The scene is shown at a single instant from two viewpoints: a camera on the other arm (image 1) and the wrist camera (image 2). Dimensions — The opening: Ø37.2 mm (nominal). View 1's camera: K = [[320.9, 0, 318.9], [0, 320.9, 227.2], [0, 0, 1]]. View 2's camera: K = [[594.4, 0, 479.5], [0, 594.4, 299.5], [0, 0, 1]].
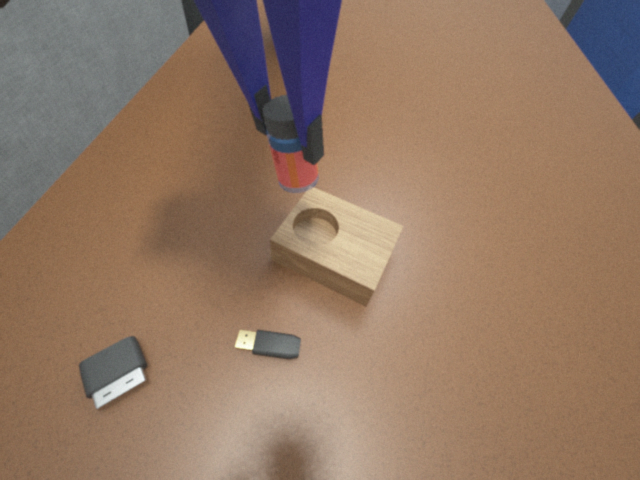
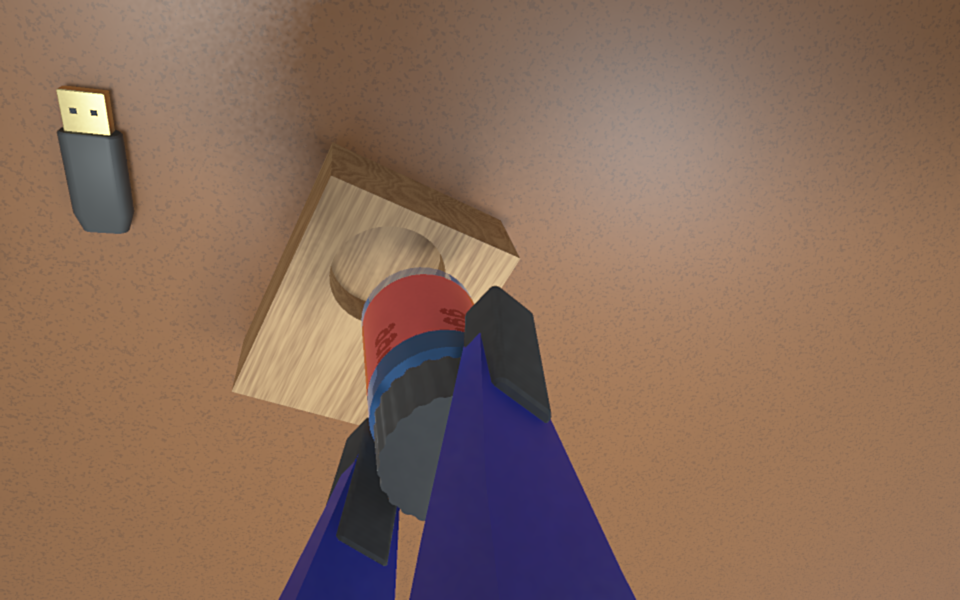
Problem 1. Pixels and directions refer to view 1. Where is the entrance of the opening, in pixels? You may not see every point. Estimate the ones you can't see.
x=315, y=225

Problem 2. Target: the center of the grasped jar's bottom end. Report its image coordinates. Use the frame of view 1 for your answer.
x=298, y=180

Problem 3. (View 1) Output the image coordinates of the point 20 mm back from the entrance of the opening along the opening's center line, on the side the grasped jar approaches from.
x=317, y=209

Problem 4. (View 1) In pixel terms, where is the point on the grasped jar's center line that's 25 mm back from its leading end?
x=293, y=151

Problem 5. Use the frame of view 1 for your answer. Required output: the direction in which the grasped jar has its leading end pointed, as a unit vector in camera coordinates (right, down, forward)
[0.08, 0.61, 0.79]

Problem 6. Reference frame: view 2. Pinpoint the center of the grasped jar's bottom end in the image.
x=418, y=316

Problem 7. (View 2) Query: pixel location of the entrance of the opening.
x=388, y=278

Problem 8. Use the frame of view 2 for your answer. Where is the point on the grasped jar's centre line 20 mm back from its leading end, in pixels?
x=429, y=355

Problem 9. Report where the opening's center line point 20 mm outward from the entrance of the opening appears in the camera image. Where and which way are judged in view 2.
x=392, y=313

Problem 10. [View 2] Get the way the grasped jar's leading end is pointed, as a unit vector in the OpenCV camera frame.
[-0.21, -0.40, 0.89]

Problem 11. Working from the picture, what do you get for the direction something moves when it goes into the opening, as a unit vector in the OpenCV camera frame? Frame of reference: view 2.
[-0.19, -0.54, 0.82]

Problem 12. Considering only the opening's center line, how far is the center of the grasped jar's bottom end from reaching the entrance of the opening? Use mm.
44.5 mm

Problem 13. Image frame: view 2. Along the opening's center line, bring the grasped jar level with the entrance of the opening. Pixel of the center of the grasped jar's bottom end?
x=403, y=236

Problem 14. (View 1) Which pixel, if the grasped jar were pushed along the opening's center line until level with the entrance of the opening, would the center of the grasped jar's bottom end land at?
x=297, y=219

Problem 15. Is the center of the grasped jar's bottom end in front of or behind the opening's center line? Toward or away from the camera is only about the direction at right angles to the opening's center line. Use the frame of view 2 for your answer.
in front

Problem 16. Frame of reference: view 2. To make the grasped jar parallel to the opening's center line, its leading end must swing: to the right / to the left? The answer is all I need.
right

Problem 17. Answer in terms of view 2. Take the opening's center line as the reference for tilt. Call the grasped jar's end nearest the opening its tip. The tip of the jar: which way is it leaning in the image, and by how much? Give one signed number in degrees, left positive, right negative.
2°

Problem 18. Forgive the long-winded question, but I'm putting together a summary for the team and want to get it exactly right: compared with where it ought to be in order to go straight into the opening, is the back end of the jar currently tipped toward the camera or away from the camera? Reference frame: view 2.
Toward

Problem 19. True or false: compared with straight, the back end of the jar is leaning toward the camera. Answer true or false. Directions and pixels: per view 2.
true

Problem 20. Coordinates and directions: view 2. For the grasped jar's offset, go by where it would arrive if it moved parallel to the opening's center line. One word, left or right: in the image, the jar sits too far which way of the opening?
right
